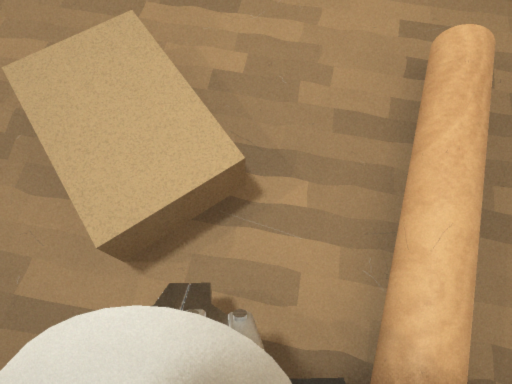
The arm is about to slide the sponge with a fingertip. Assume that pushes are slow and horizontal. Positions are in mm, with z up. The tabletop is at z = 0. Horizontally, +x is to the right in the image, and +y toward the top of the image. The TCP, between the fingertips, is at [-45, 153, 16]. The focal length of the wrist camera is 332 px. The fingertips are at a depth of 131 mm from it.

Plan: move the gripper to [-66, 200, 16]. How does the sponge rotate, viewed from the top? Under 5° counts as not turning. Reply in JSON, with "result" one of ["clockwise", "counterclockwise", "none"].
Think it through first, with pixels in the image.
The push goes from [191, 306] to [152, 196].
In the image, it goes mostly up.
The center of mass is at [128, 128].
The push's line passes through the center of mass.
Pushing up, through the center of mass, slides it with almost no turn.
Answer: {"result": "none"}

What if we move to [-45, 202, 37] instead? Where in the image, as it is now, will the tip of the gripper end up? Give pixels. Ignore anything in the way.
[191, 173]
